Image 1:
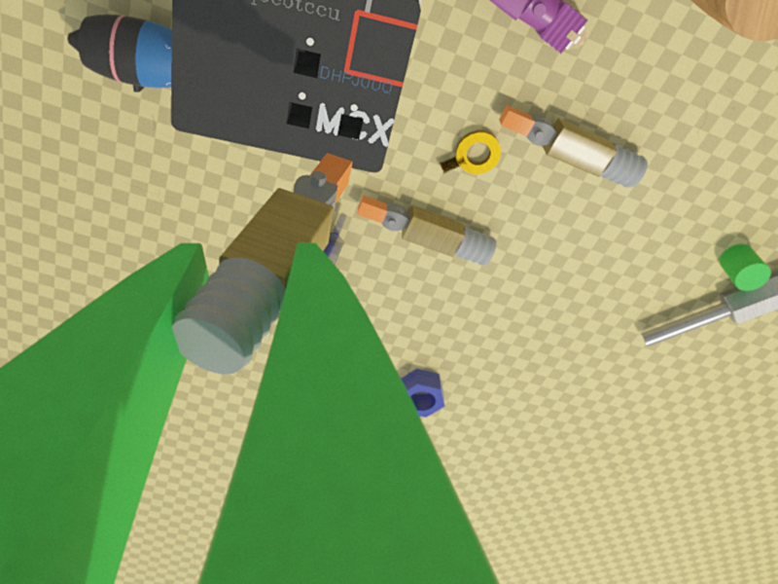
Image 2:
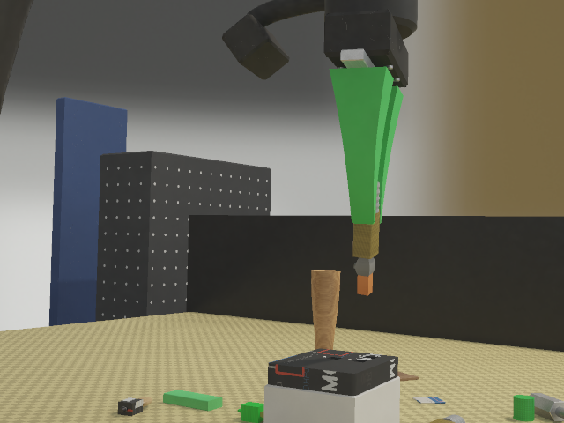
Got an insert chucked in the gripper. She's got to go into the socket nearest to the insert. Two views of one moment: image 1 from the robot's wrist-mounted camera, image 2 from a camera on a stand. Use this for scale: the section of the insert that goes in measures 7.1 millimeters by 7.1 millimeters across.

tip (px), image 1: [338, 168]
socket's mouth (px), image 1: [350, 126]
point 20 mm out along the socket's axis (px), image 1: [346, 152]
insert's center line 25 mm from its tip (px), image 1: [302, 217]
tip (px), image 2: [364, 293]
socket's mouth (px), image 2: [370, 357]
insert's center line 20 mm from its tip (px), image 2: [365, 262]
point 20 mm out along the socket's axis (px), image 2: [370, 324]
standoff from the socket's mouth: 39 mm
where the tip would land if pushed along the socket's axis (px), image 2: [363, 357]
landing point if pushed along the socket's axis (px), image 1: [346, 114]

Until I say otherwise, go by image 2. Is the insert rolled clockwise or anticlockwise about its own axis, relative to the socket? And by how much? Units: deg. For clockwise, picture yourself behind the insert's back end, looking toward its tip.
1 degree anticlockwise

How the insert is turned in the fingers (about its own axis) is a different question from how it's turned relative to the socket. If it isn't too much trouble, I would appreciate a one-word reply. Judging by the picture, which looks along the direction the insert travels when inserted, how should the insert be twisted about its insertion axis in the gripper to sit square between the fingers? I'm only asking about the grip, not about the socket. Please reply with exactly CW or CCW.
CCW

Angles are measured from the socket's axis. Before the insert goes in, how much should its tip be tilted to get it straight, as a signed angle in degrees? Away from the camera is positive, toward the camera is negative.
-16°

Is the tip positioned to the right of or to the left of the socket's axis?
left

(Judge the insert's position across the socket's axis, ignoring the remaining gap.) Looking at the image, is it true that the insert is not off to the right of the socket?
Yes

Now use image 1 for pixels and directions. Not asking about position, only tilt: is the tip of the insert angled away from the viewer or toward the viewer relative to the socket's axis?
toward
